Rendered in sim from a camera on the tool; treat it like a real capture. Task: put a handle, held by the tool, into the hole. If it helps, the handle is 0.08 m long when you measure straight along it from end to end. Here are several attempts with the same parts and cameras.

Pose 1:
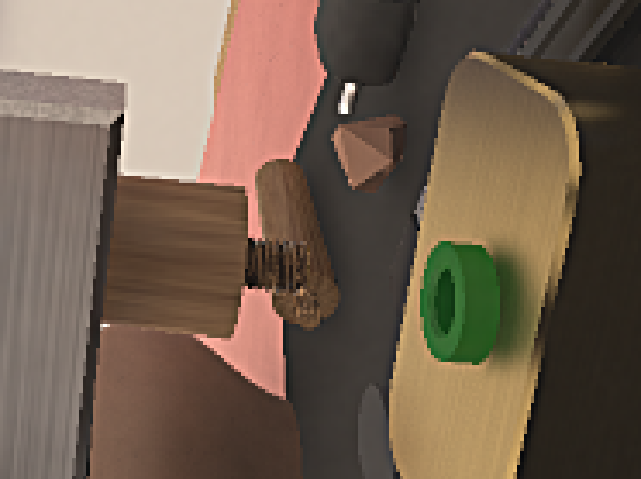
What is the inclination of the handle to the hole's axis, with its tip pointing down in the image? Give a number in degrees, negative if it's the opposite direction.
1

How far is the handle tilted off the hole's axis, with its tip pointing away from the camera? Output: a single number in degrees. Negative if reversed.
-2

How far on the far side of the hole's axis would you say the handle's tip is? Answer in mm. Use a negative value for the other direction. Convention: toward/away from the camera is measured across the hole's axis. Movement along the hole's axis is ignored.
12.5
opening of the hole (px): (441, 300)
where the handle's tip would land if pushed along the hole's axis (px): (410, 278)
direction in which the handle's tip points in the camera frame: [0.99, 0.11, 0.02]

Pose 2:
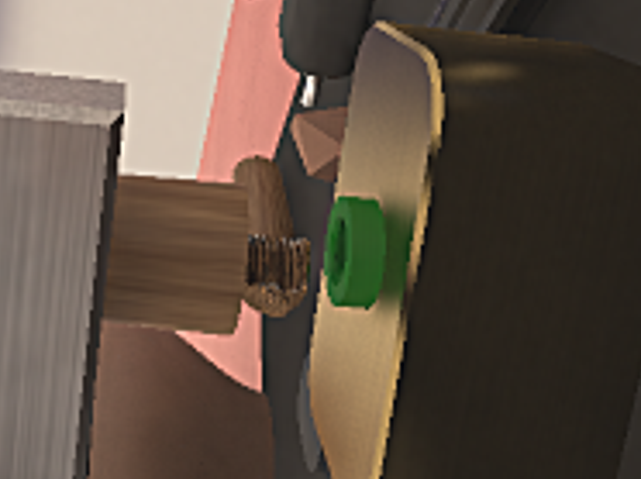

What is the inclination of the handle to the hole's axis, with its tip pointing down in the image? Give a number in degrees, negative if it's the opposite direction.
0

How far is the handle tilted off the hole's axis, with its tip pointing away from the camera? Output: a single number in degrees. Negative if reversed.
0

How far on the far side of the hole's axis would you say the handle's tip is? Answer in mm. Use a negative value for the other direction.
4.0
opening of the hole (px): (337, 250)
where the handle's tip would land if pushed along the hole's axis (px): (329, 268)
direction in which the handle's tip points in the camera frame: [0.99, 0.10, 0.04]

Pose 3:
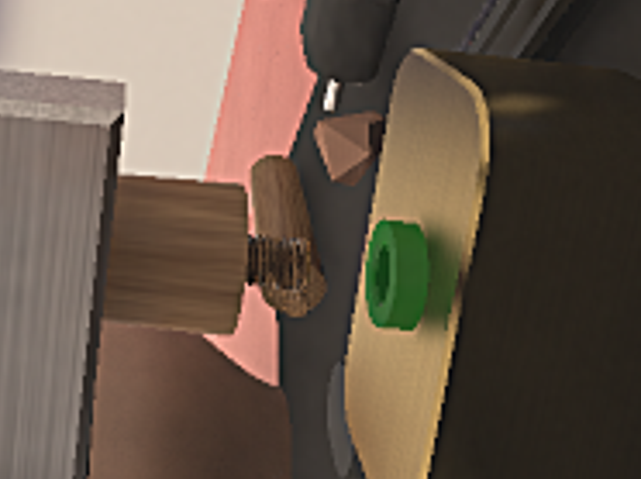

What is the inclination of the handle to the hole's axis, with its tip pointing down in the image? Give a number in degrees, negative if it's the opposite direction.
0

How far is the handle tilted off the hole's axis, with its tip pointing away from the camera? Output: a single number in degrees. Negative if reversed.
0

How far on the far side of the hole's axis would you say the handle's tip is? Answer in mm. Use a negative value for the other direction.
0.0
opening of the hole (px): (379, 273)
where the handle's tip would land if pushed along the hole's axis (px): (379, 273)
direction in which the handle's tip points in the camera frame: [0.99, 0.10, 0.04]

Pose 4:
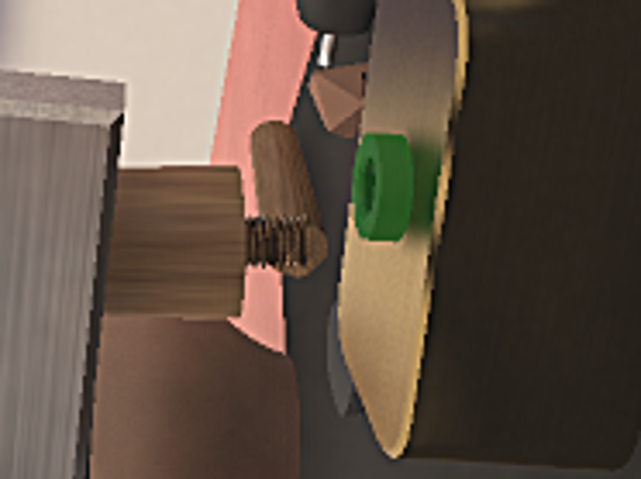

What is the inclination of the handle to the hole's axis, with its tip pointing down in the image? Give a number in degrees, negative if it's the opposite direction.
-4

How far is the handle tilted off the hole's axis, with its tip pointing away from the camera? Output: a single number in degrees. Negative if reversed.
-1

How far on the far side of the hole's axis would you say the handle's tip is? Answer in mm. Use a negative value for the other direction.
1.7
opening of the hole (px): (365, 185)
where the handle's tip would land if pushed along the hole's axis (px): (360, 245)
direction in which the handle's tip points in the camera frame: [1.00, 0.01, 0.02]

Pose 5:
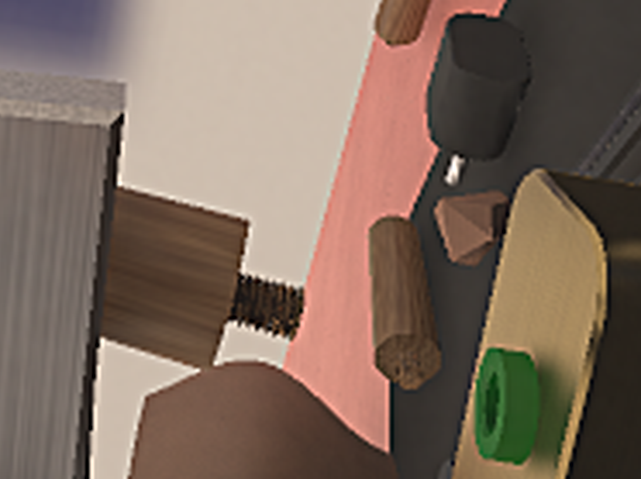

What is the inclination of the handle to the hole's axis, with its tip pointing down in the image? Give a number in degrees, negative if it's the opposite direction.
6

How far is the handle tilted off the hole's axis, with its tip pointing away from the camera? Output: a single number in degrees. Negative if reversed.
2

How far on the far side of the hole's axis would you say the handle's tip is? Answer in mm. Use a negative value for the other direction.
-8.4
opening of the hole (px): (488, 402)
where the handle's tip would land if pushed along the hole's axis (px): (510, 351)
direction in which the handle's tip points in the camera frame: [0.96, 0.26, -0.08]

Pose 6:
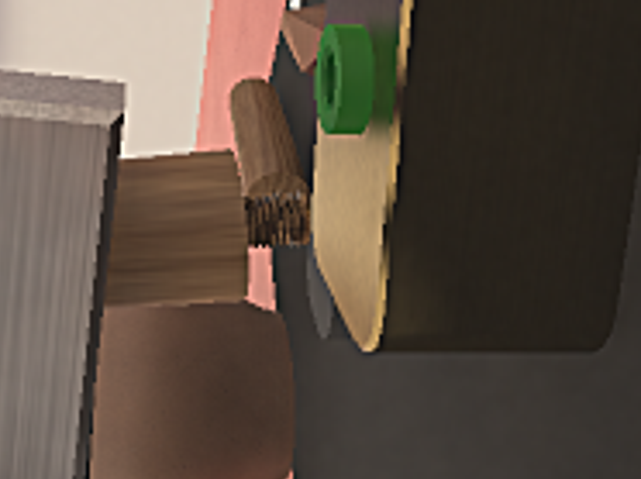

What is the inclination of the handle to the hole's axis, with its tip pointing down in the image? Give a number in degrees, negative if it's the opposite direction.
-5

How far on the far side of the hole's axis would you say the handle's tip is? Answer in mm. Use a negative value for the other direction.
6.5
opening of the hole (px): (327, 79)
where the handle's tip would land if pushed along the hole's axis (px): (317, 218)
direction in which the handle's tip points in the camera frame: [1.00, -0.07, 0.05]

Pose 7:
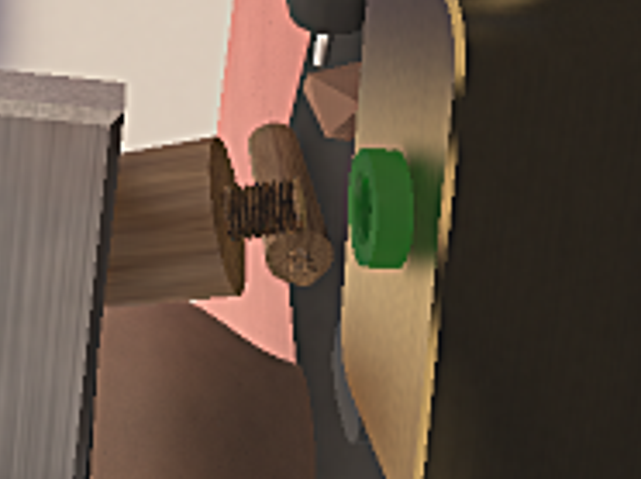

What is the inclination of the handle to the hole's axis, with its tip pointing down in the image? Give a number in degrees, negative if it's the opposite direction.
-9

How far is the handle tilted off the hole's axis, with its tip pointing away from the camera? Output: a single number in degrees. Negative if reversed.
-17

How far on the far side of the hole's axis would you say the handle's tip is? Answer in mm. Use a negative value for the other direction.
2.7
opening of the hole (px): (361, 207)
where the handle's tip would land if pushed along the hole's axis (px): (356, 205)
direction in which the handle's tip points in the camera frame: [0.96, -0.17, -0.23]

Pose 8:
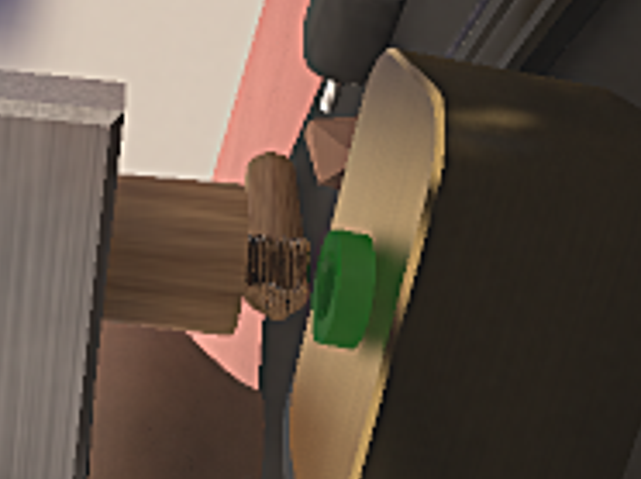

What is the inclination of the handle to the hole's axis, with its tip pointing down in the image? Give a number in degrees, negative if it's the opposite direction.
-5

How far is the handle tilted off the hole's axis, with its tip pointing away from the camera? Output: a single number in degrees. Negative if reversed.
1

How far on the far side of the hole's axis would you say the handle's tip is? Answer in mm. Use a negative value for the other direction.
9.1
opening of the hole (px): (325, 285)
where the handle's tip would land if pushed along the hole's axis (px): (314, 267)
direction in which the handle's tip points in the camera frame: [0.99, 0.10, 0.04]
